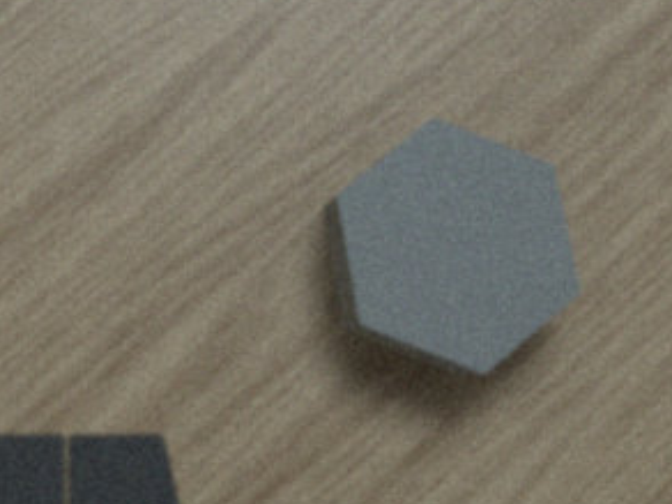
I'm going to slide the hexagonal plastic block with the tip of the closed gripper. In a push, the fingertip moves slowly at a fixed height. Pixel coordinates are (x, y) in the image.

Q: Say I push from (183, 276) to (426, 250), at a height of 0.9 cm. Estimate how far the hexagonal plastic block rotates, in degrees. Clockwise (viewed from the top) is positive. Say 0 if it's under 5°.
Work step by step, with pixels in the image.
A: In the image, it goes mostly right.
The center of mass is at (446, 248).
The push's line passes through the center of mass.
Pushing right, through the center of mass, slides it with almost no turn.
Answer: 0
